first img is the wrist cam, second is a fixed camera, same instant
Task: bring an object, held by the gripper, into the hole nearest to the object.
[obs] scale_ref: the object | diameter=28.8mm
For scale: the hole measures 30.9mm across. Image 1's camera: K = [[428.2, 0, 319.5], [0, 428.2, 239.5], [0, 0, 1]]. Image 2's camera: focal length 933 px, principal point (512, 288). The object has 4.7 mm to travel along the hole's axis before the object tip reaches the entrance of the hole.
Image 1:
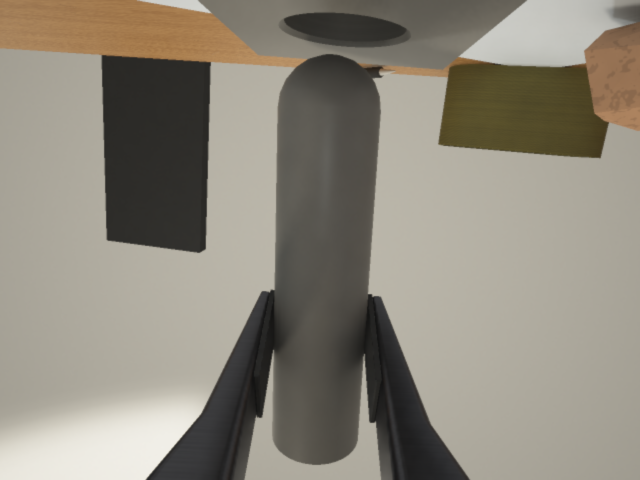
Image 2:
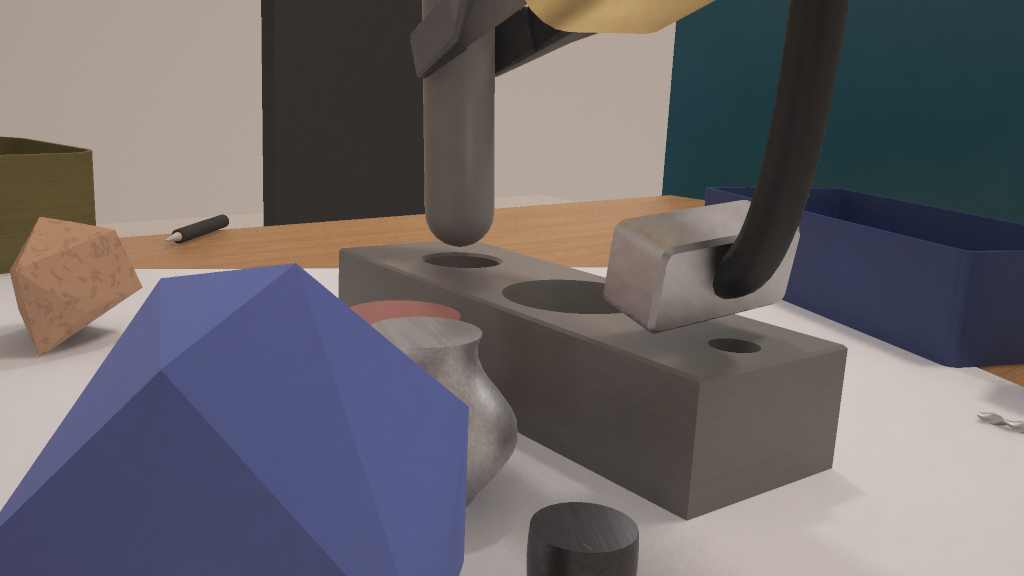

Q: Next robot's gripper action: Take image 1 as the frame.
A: Tilt the object's rear end 3° left, pivoting on its tip. Move the object 3 mm right and 7 mm closer to the camera. Then guide it straight in.
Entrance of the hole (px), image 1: (344, 32)
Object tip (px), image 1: (331, 56)
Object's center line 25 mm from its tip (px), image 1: (327, 149)
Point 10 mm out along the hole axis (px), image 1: (340, 74)
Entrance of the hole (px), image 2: (462, 259)
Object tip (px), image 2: (459, 245)
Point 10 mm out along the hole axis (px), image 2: (463, 235)
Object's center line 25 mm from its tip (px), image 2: (459, 185)
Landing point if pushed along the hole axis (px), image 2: (459, 256)
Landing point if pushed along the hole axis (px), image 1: (333, 37)

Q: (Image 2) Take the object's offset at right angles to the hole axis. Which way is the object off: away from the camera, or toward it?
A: away

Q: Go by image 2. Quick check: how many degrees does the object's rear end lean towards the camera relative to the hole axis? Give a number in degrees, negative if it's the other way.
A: 1
